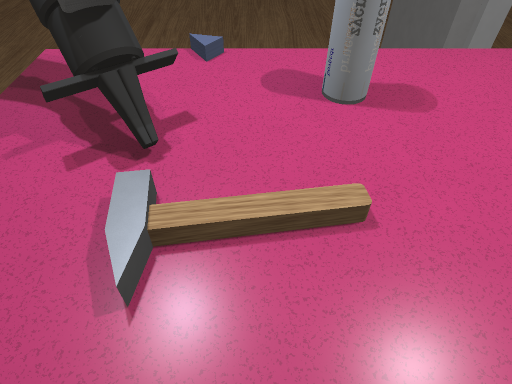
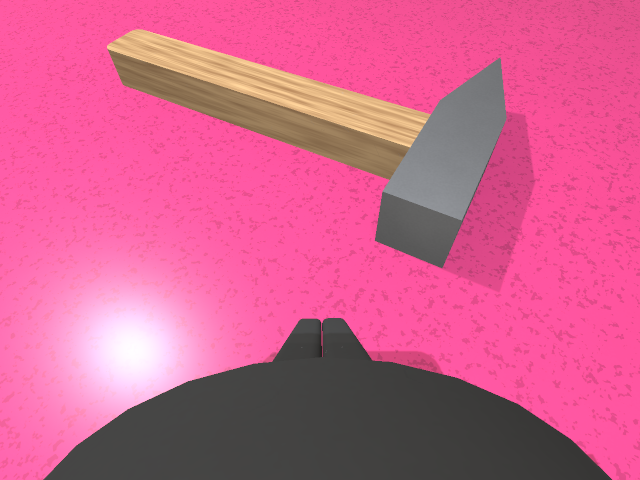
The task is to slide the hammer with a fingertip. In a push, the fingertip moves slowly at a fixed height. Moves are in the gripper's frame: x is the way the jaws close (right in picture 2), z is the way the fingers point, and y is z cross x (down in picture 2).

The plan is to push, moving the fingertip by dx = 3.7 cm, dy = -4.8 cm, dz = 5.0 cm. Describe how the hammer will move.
It slides along with almost no turn.
